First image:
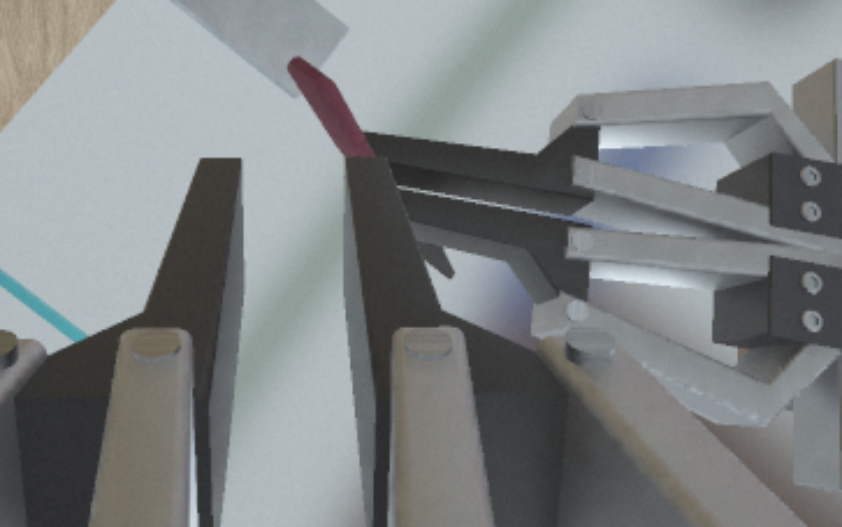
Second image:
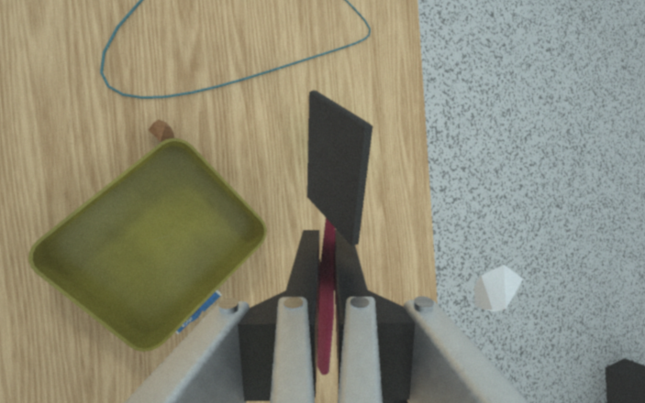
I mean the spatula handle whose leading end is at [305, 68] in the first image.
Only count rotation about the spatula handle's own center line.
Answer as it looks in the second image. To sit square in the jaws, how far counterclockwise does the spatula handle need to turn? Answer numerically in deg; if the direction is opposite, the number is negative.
-29.8
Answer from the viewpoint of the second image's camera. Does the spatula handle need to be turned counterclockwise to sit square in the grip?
no
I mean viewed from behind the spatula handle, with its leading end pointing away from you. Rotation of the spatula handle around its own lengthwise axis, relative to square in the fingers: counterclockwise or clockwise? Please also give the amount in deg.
29.8° counterclockwise
